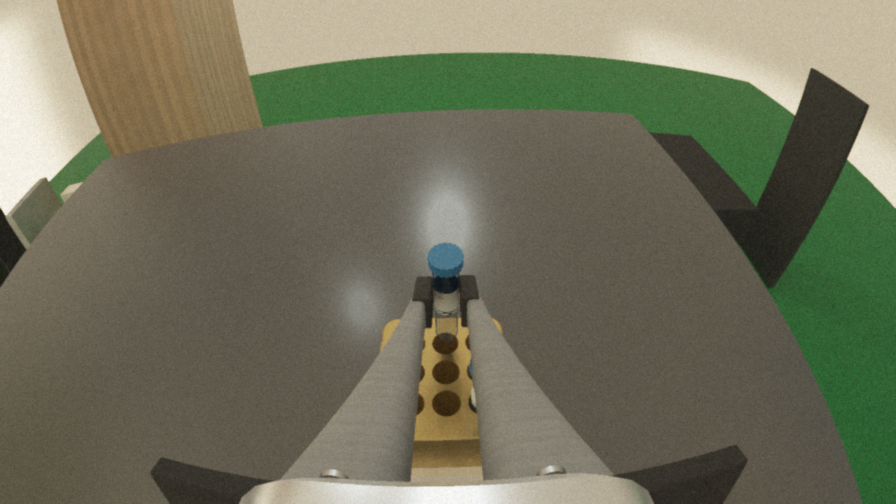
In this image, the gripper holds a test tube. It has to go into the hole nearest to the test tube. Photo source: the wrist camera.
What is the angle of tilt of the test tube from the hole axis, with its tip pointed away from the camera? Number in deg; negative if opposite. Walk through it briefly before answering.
If it were straight, the test tube would be seen about 33° from end-on
It's seen about 28° from end-on
Its tail end leans 33 - 28 = 5° closer to the camera, so its tip points farther from the camera
So: 5

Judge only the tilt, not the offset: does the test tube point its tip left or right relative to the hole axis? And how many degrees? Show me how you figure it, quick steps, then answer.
Tip at (446, 340)
50 mm back along its center line: (446, 285)
If it were straight, that would be at (443, 278)
The difference has a component of 2.0 px right
At about 2.27 px/mm, that's 2.0 / 2.27 = 0.9 mm
Its tail end leans asin(0.9 / 50) = 1° that way, so its tip points left
So: Left, 1°

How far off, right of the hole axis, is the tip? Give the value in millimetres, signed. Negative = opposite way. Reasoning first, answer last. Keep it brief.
Tip at (446, 340), hole at (445, 343)
Gap along the axis ≈ 1.7 mm
Pushed straight in, it lands at (447, 341)
Its miss has a component of 1.7 px right
Scale that way ≈ 1.84 px/mm
Offset = 1.7 / 1.84 = 0.9 mm
So: 0.9

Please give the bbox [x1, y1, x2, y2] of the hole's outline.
[432, 332, 458, 354]

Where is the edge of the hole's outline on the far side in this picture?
(444, 332)

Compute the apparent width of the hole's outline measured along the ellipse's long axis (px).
26 px

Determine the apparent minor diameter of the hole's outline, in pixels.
22 px

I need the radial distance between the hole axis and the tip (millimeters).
1.3 mm
